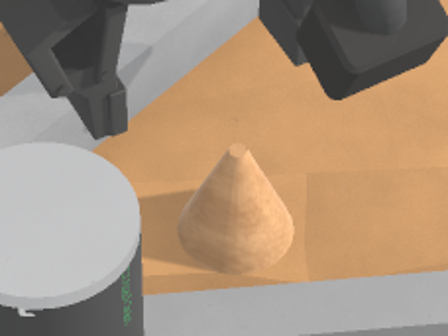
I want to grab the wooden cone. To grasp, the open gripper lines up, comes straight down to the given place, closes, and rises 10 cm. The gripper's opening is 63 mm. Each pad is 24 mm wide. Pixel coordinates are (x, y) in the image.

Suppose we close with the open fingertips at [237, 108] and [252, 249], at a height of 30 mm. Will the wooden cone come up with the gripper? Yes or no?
Yes
